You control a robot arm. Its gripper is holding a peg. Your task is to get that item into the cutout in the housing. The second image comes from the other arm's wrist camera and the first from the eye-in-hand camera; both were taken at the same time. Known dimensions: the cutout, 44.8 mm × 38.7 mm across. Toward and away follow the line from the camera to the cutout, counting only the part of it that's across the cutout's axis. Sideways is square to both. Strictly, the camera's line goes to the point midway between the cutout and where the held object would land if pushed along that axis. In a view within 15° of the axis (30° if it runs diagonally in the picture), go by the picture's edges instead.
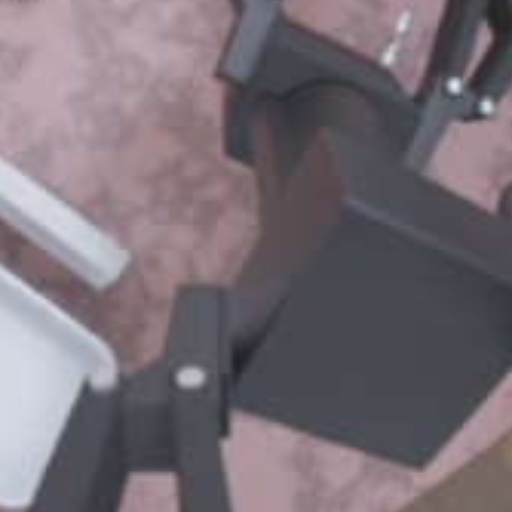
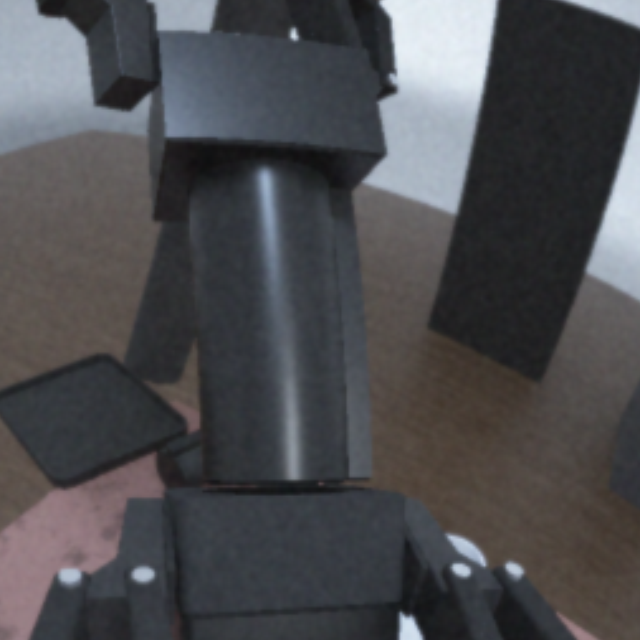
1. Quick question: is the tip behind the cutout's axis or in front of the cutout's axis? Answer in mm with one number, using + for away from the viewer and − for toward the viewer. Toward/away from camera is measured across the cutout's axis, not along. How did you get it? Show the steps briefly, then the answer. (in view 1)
View 1: tip at (324, 136), cutout at (324, 134)
View 2: tip at (275, 482), cutout at (275, 489)
Let g be the gap along the axis, d the offset away from view 1's camera, and s the offset to the right in view 1
s ≈ 0.0 mm
In view 1 it looks 0.7 mm out along the axis: 0.38 g + 0.92 d = 0.7
In view 2 it looks 1.9 mm out along the axis: 1.0 g + 0.03 d - 0.05 s = 1.9
Solving: g = 1.9 mm, d = 0.0 mm
Answer: 0.0
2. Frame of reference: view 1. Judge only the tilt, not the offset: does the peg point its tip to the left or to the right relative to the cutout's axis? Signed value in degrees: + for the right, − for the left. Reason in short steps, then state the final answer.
Tip at (324, 136)
50 mm back along its center line: (346, 205)
If it were straight, that would be at (347, 203)
The difference has a component of 1.2 px to the left
At about 3.63 px/mm, that's 1.2 / 3.63 = 0.3 mm
Its back end leans asin(0.3 / 50) = 0° that way
Answer: 0
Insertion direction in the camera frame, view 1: [0.00, -0.66, 0.75]
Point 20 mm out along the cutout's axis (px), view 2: (273, 412)
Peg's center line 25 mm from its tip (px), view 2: (272, 386)
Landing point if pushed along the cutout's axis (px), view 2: (275, 489)
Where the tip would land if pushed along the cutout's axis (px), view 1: (323, 134)
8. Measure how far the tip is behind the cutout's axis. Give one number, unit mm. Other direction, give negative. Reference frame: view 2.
0.0
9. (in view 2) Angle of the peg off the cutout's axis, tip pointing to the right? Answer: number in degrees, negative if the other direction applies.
0
